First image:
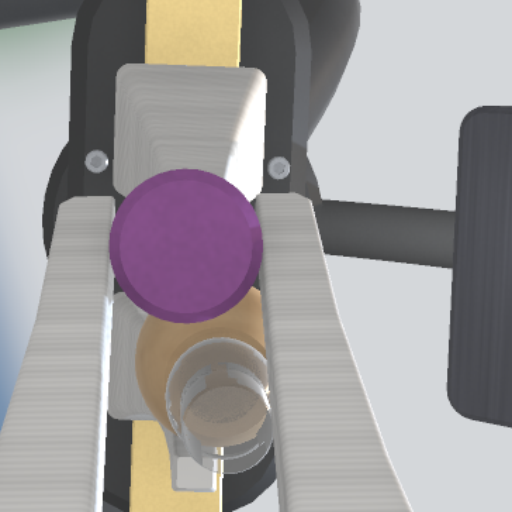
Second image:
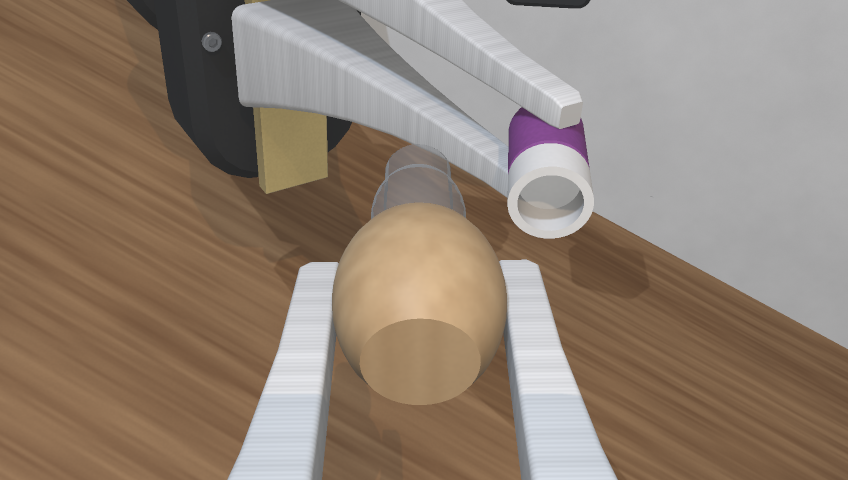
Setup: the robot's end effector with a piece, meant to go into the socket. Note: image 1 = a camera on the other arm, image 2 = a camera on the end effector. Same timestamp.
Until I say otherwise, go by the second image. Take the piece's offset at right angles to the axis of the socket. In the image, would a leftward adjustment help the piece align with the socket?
No

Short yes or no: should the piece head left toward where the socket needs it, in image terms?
No

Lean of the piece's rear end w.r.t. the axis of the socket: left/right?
right

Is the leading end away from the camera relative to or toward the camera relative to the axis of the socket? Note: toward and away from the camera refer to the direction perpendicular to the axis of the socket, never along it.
toward

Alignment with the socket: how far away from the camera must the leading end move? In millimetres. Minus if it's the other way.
5.0

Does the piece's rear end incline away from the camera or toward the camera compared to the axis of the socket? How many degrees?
away, 1 deg

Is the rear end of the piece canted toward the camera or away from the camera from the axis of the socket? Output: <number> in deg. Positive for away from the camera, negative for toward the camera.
1

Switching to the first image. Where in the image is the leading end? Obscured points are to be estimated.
(228, 430)

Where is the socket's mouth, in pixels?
(185, 235)

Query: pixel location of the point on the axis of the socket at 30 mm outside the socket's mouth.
(185, 225)

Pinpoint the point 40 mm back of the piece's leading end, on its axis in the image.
(213, 341)

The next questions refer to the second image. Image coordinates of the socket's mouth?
(550, 203)

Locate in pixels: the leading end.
(418, 171)

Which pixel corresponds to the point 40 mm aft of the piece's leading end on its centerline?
(420, 360)

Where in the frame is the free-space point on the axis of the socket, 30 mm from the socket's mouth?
(559, 335)

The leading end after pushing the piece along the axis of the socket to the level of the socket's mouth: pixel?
(418, 168)

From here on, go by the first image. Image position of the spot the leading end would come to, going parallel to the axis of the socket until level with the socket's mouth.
(228, 431)

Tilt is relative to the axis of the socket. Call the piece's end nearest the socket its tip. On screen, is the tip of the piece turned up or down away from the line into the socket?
down
